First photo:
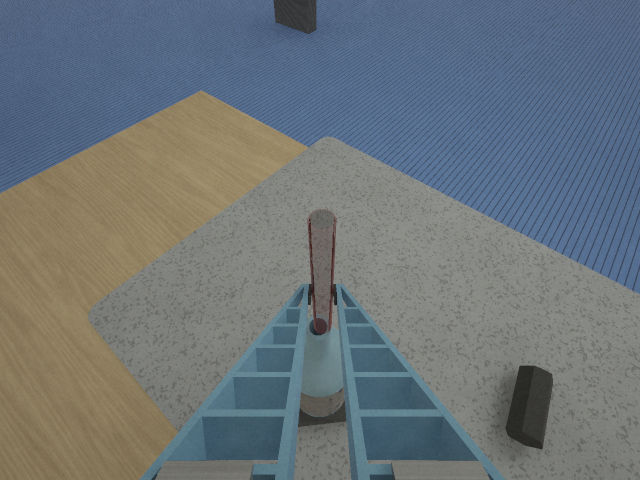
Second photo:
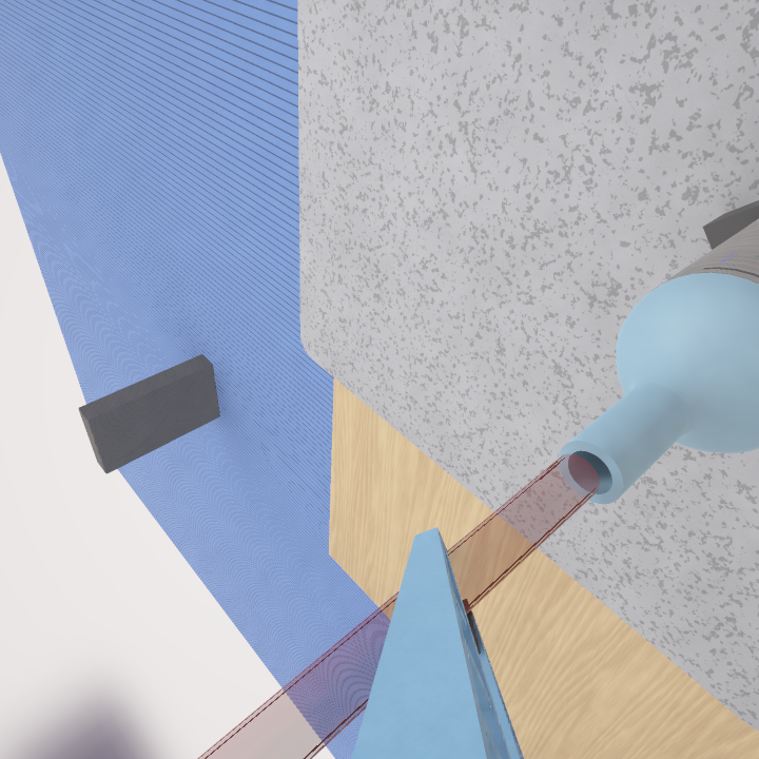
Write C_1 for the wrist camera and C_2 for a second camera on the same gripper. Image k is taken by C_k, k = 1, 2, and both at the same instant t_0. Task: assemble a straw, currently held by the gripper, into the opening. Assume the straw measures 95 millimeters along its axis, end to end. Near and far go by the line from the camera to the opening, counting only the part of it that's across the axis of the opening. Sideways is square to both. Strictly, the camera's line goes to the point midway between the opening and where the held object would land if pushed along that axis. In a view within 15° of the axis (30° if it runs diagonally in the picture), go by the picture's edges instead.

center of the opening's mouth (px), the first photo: (318, 326)
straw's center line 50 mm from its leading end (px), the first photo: (322, 282)
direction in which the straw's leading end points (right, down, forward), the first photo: [0.00, 0.61, 0.79]
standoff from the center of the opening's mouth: 5.7 mm
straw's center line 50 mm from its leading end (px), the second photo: (414, 618)
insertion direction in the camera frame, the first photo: [0.00, 0.60, 0.80]
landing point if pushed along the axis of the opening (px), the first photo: (322, 329)
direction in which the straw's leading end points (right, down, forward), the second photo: [0.74, -0.41, 0.53]
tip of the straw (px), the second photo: (577, 475)
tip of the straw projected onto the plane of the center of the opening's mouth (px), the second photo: (592, 462)
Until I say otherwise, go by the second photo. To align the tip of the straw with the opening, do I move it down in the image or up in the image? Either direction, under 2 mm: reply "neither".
neither
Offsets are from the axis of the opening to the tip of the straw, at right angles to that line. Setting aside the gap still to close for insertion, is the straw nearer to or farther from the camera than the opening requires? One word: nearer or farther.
nearer
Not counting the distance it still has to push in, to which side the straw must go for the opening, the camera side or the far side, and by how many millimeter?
To the far side, 2.9 mm.
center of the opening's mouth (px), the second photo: (589, 472)
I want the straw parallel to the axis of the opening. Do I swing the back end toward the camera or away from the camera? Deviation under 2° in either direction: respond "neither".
neither
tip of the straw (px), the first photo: (322, 325)
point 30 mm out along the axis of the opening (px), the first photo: (317, 304)
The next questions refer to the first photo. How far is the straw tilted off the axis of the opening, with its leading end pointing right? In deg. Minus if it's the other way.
0
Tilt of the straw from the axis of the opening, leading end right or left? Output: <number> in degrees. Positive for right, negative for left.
0
